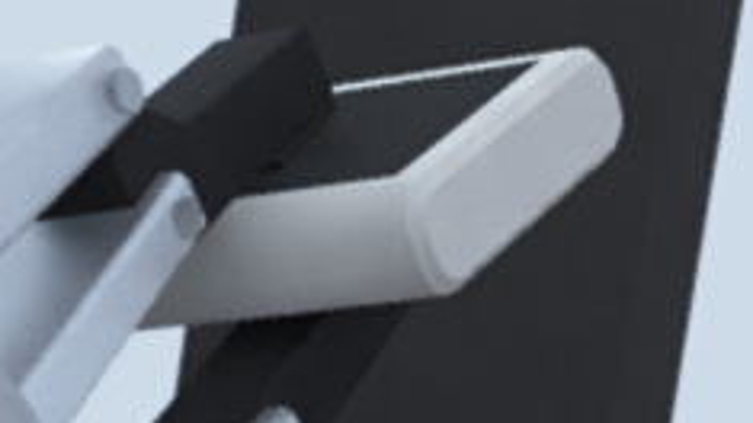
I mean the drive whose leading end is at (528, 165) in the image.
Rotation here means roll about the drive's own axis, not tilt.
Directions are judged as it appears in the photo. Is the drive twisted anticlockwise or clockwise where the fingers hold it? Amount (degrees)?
Clockwise, 8°
